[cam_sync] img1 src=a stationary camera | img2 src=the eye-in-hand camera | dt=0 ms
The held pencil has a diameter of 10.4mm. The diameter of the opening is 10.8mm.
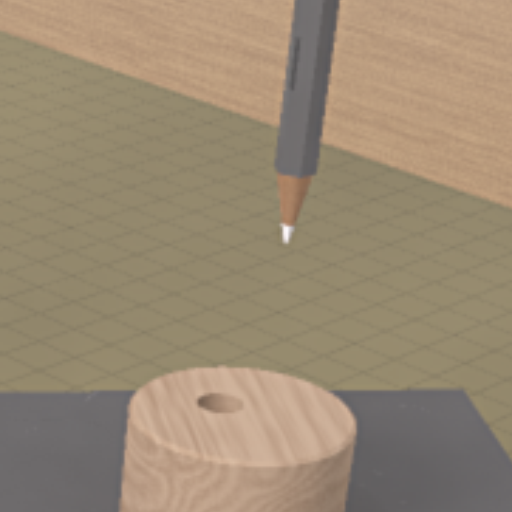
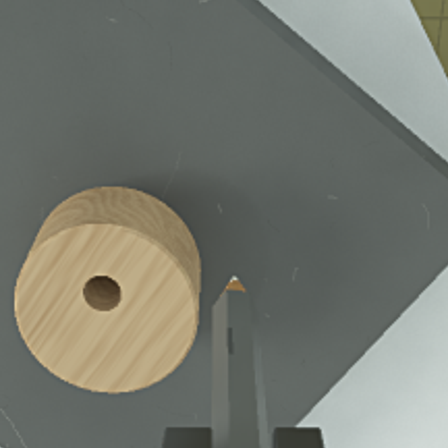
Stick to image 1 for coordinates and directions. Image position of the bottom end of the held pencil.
(286, 241)
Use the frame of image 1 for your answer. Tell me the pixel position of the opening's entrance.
(220, 403)
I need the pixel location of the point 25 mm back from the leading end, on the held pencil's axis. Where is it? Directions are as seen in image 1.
(299, 136)
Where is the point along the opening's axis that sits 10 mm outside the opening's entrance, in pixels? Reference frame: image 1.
(225, 362)
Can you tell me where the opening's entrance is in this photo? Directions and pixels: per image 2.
(102, 293)
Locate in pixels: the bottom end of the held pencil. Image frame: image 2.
(234, 278)
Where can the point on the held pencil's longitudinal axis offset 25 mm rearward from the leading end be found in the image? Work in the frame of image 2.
(235, 323)
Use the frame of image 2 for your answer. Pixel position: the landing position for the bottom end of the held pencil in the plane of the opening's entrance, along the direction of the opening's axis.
(233, 239)
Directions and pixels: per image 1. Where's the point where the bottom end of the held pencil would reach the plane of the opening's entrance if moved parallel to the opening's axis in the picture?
(273, 343)
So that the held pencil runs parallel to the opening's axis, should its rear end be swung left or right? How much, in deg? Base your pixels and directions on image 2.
0°
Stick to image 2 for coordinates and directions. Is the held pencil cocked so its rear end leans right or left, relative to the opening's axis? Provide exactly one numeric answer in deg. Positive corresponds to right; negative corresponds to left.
0
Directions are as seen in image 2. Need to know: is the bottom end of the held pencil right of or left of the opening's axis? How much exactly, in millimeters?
34 mm right
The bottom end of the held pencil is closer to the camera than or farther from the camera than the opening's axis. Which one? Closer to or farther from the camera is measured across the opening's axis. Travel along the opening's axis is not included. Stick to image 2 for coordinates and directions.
Closer
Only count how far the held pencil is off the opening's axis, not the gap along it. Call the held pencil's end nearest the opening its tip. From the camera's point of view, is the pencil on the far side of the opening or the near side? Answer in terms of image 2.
The near side
